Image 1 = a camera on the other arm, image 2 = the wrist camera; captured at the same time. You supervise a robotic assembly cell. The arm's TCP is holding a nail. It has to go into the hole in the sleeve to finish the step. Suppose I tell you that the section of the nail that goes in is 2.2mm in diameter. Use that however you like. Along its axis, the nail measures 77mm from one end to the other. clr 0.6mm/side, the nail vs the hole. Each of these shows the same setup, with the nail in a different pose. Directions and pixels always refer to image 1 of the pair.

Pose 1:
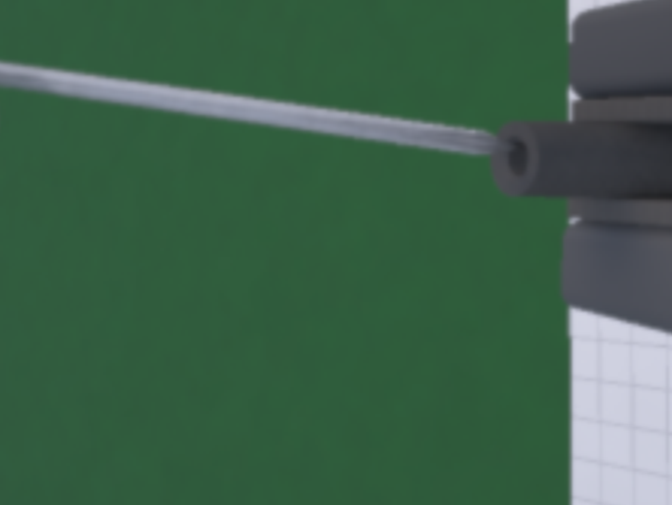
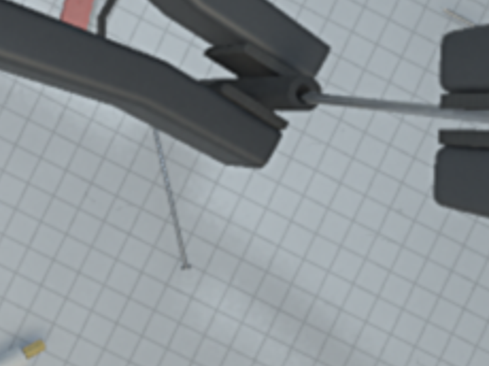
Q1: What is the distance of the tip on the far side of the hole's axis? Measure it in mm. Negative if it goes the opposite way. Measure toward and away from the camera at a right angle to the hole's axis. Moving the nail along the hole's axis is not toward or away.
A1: -0.4
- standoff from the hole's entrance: 0.2 mm

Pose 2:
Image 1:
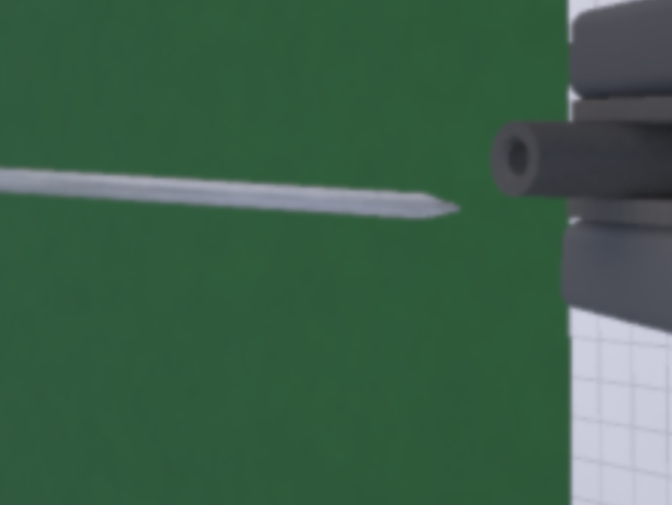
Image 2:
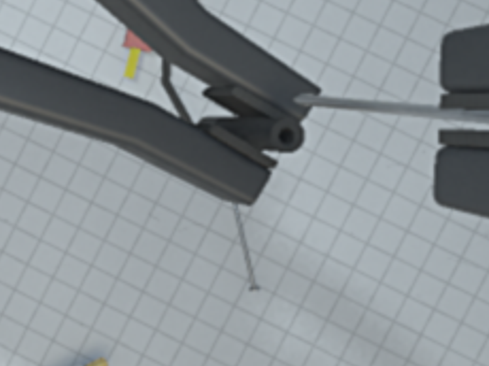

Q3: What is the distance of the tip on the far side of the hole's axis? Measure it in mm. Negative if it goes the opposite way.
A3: -7.1
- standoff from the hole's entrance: 9.3 mm

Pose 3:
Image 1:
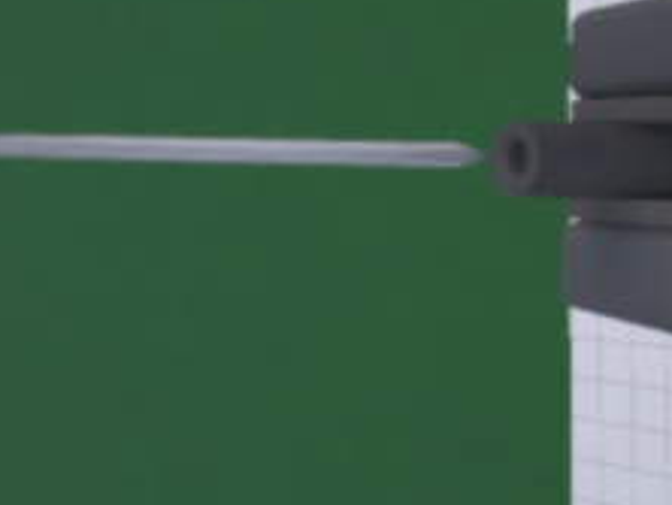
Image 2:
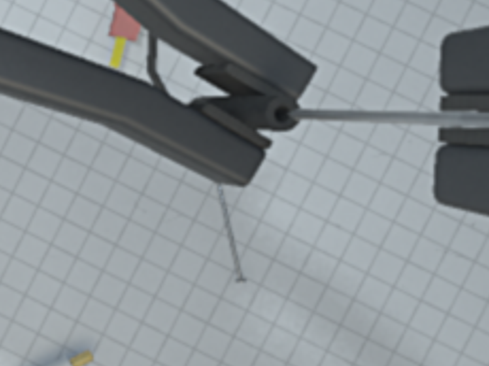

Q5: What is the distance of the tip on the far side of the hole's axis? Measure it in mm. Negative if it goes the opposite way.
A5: -0.3
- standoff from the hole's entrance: 2.5 mm

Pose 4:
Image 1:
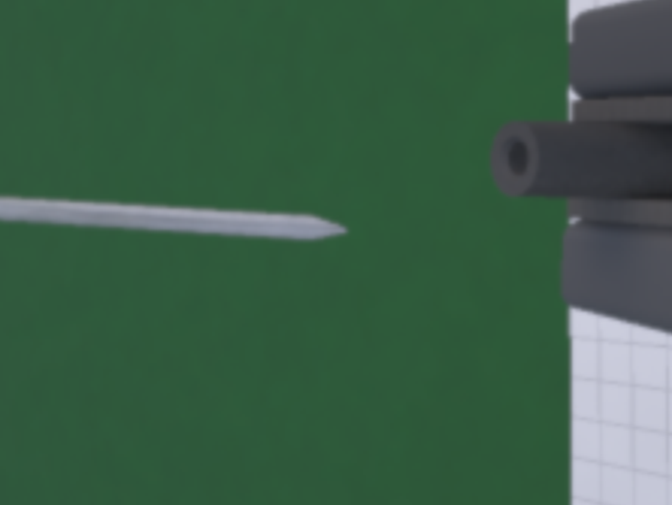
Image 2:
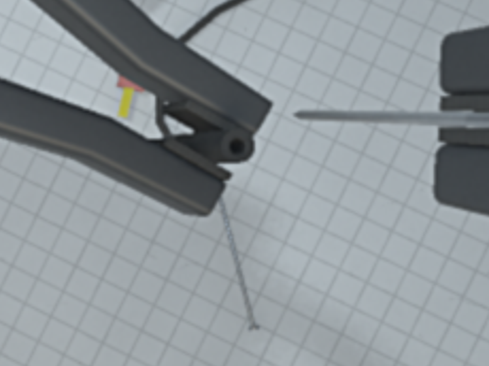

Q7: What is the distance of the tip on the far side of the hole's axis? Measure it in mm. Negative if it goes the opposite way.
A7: +0.6
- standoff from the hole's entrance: 15.6 mm

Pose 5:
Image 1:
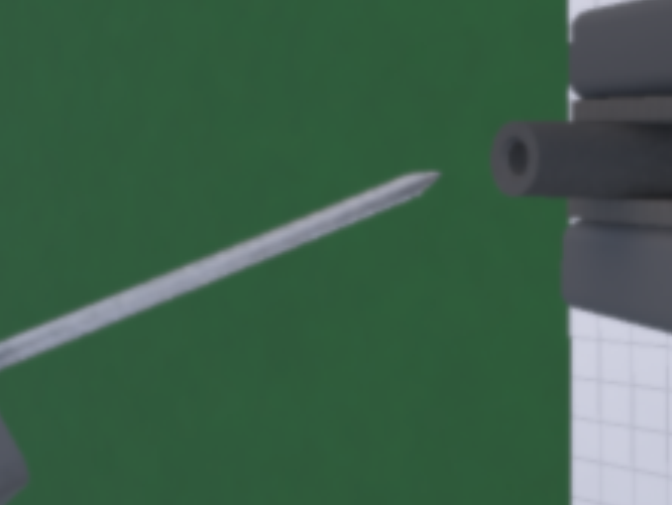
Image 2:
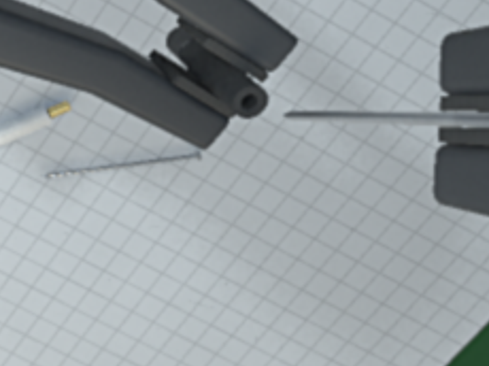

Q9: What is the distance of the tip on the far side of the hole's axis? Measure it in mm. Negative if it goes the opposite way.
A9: +4.5
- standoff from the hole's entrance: 4.5 mm
